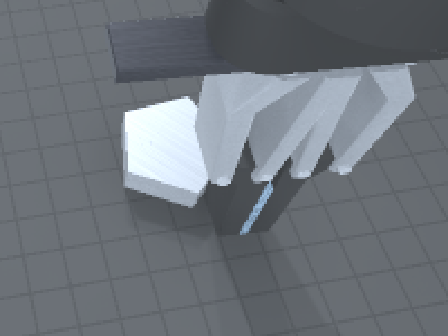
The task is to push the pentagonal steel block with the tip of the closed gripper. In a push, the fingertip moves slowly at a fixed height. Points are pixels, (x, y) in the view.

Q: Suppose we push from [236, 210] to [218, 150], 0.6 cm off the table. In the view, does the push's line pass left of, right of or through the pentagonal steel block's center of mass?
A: Right of it

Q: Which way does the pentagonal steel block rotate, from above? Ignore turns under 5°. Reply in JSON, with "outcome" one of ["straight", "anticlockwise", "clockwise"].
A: {"outcome": "anticlockwise"}
